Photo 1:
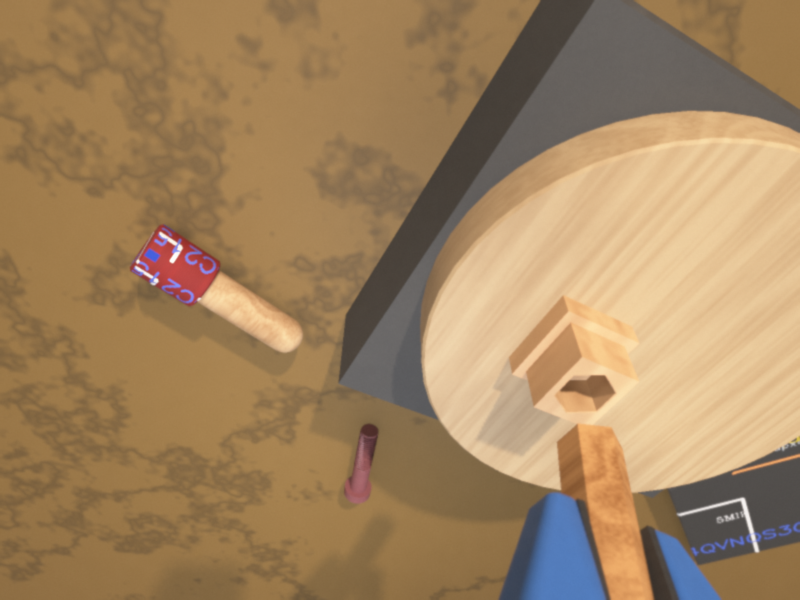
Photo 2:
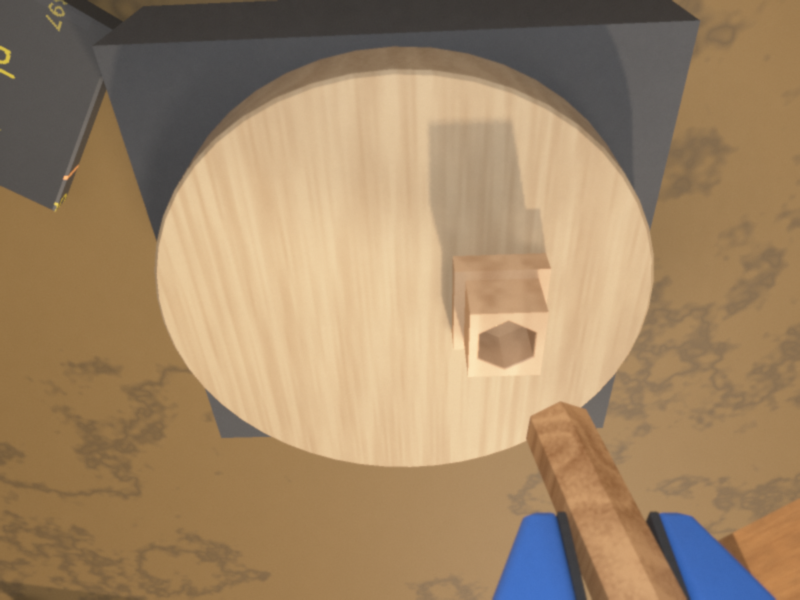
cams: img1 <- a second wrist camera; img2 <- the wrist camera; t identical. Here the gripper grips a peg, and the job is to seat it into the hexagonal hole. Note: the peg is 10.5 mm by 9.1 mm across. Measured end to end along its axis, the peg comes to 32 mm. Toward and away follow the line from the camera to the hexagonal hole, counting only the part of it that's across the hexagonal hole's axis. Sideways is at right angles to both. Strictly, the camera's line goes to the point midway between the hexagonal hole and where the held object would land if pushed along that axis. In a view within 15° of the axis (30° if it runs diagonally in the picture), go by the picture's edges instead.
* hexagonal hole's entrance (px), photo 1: (585, 394)
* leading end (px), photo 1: (589, 444)
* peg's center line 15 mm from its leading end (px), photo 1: (600, 520)
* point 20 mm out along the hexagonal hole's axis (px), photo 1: (614, 484)
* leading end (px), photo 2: (555, 423)
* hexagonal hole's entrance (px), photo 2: (506, 345)
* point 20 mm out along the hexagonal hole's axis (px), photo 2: (524, 435)
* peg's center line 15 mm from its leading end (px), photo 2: (593, 504)
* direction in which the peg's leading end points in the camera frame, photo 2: [-0.16, -0.61, 0.78]
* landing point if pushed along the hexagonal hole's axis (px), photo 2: (538, 355)
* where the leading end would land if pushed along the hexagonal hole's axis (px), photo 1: (569, 376)
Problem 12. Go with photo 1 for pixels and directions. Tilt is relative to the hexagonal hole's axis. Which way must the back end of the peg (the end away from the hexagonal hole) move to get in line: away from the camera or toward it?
Away from the camera
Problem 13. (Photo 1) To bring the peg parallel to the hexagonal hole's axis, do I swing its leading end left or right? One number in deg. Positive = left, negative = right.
6
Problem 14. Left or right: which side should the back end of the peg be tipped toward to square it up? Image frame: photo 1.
Right
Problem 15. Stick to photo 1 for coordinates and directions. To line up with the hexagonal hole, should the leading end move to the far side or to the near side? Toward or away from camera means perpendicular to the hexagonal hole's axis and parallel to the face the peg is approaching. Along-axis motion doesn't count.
far side
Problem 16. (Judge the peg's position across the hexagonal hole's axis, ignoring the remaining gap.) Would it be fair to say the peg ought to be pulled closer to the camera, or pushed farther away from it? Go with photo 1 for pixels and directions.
pushed
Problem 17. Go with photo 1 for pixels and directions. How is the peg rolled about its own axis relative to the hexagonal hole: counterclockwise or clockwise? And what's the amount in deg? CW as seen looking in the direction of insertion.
2 deg clockwise
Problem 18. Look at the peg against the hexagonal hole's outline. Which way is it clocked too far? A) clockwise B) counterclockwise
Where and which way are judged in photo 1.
A
